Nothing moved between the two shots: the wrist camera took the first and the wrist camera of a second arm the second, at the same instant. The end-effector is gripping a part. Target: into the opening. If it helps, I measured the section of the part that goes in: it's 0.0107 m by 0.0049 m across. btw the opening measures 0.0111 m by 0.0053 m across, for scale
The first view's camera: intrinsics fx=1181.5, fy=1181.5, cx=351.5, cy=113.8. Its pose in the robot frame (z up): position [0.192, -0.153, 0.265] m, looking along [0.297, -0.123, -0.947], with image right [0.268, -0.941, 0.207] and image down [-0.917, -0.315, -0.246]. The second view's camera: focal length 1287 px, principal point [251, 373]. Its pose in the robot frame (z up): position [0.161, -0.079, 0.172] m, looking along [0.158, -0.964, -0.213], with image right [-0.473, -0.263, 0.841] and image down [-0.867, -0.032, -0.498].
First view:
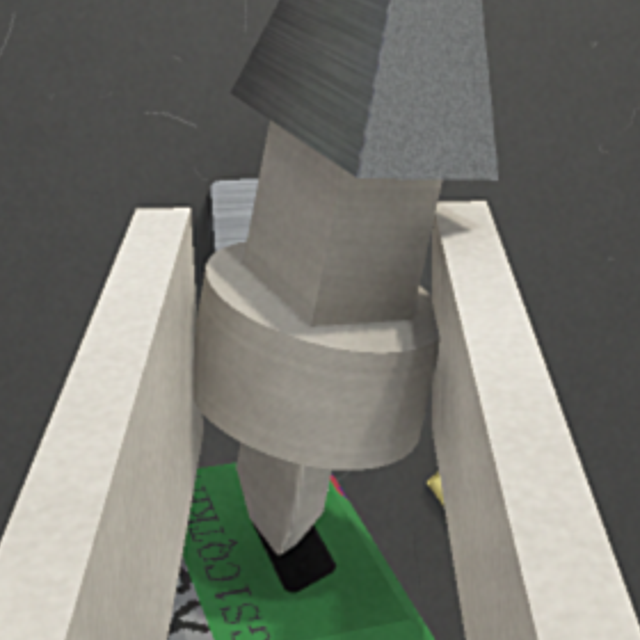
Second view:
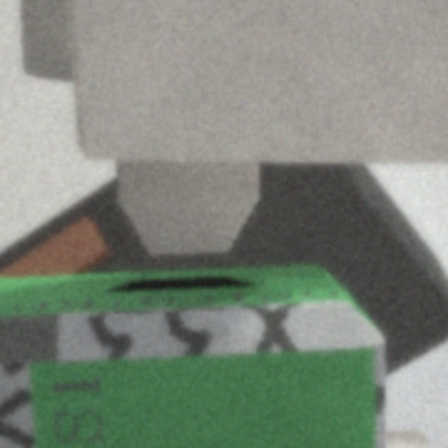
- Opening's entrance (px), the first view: [296, 549]
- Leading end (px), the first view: [275, 532]
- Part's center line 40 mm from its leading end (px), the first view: [361, 116]
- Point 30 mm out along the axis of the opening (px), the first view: [317, 251]
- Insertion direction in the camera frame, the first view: [-0.07, 0.96, 0.27]
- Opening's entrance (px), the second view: [180, 283]
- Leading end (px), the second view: [186, 253]
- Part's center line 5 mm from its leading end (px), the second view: [183, 186]
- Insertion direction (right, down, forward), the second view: [0.03, 0.97, 0.24]
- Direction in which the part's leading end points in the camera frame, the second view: [0.03, 0.99, 0.11]
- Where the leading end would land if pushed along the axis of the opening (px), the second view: [187, 288]
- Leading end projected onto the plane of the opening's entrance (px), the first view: [274, 557]

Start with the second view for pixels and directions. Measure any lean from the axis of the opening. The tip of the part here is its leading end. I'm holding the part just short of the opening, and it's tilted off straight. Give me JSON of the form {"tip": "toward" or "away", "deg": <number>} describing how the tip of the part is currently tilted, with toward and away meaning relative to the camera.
{"tip": "toward", "deg": 7.3}

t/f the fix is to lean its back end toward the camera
true

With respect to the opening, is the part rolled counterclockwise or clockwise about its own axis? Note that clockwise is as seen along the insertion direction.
Counterclockwise

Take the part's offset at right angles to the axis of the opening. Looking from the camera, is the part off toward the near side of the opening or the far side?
Near side

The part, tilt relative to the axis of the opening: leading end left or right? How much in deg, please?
Left, 0.6°

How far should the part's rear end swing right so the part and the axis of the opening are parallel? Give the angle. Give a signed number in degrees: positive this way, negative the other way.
-0.6

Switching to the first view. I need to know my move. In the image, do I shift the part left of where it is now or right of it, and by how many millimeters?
Right of it, 2.0 mm

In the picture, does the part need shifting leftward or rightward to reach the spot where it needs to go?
It needs shifting rightward.
